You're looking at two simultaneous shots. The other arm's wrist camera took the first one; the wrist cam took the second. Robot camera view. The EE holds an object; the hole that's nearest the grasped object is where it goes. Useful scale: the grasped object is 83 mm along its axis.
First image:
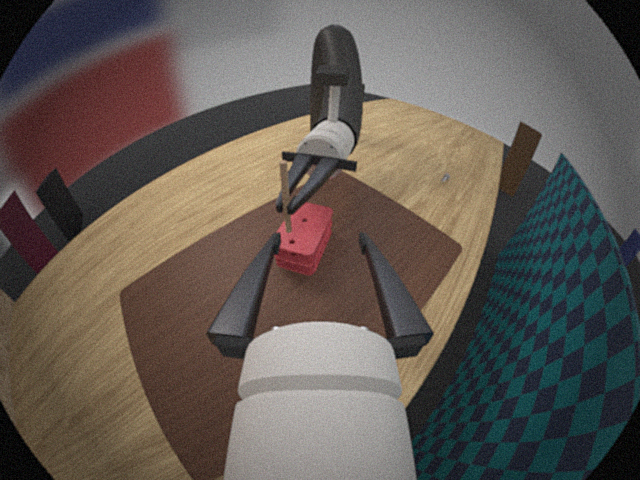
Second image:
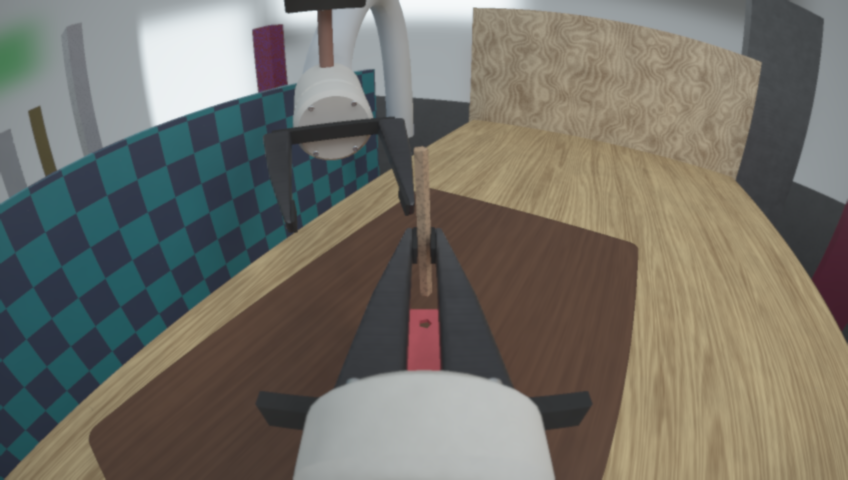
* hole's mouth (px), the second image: [425, 323]
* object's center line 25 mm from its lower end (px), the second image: [424, 256]
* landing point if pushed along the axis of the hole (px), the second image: [425, 318]
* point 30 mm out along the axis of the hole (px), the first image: [289, 222]
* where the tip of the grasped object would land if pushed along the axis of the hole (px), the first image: [290, 244]
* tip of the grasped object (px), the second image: [425, 293]
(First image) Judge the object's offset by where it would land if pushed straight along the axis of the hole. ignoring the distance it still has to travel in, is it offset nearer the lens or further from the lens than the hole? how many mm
nearer the lens, 3 mm
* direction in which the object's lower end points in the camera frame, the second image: [0.03, 0.85, 0.53]
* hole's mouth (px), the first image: [292, 241]
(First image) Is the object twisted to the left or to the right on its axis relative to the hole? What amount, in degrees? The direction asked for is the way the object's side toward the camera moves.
1.3° right
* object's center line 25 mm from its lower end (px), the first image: [287, 214]
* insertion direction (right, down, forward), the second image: [0.00, 0.85, 0.53]
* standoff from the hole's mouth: 2.1 cm
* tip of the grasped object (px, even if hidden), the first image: [288, 231]
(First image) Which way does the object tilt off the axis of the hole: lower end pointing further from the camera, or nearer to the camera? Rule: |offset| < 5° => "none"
none
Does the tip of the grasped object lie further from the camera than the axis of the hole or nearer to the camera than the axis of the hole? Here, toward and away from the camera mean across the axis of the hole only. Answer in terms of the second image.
further
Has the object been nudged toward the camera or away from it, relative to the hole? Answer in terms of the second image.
Away from it
